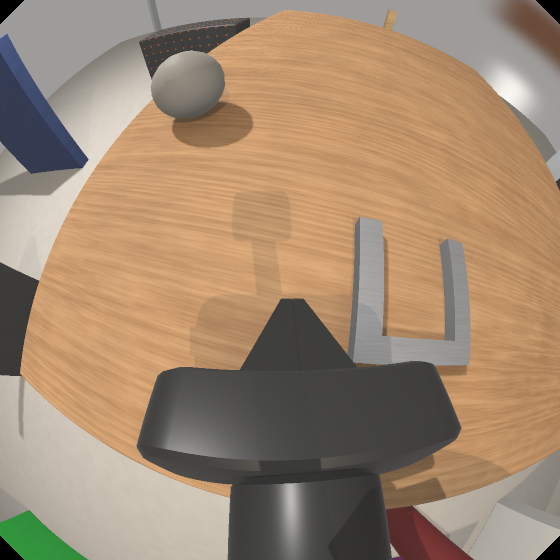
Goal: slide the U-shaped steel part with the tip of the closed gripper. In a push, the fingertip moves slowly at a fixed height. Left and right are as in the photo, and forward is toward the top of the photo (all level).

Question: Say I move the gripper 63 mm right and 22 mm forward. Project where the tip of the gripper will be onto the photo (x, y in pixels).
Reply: [389, 266]

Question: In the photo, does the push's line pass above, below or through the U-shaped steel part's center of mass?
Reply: Above it

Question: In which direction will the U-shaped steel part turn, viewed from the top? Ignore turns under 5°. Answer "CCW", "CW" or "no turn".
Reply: CW

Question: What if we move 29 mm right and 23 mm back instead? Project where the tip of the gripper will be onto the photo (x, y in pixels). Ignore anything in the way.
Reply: [343, 342]
